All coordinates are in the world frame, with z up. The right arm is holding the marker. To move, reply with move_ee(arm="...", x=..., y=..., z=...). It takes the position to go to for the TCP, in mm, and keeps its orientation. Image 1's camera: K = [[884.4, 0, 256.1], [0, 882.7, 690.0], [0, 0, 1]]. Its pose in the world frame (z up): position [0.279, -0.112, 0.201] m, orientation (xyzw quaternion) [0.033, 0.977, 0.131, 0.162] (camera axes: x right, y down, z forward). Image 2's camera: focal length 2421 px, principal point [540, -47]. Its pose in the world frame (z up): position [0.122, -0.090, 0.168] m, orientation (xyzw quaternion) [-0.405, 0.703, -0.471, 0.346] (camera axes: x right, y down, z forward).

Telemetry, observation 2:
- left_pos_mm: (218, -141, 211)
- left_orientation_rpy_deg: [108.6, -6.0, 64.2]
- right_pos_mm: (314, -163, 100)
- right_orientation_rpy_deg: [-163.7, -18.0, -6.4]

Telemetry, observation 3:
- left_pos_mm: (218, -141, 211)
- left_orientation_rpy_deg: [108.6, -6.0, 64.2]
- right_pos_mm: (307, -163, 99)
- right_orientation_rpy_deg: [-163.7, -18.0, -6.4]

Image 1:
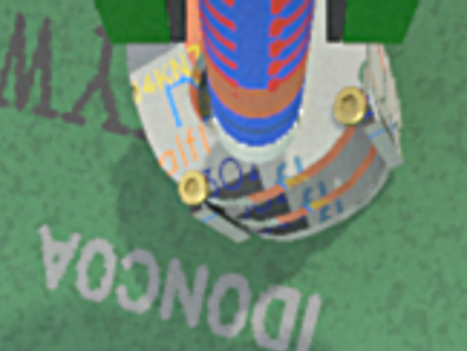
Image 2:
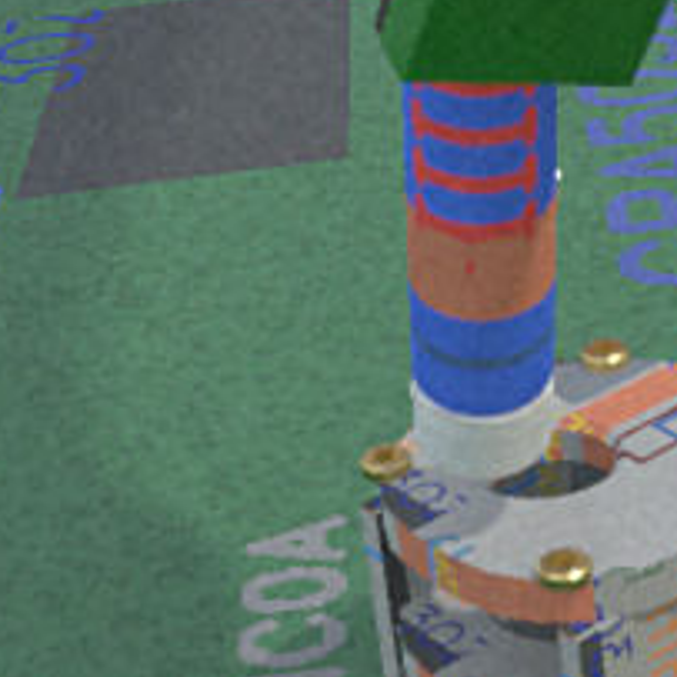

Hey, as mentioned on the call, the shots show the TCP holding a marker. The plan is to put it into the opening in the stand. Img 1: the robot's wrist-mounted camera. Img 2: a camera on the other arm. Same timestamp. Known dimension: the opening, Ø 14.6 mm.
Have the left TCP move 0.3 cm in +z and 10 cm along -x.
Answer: move_ee(arm="left", x=118, y=-141, z=214)

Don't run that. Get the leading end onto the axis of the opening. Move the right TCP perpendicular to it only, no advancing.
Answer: move_ee(arm="right", x=315, y=-173, z=99)
